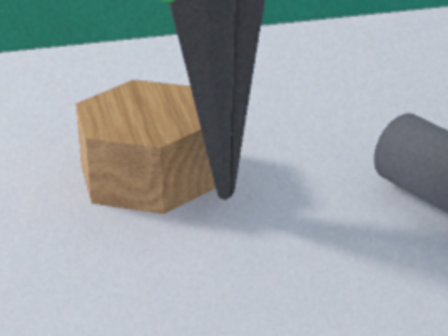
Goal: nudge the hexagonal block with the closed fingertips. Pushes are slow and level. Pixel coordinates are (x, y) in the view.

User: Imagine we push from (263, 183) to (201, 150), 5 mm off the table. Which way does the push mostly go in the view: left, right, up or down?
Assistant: left

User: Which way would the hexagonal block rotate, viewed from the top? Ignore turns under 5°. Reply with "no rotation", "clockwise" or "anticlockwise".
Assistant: anticlockwise
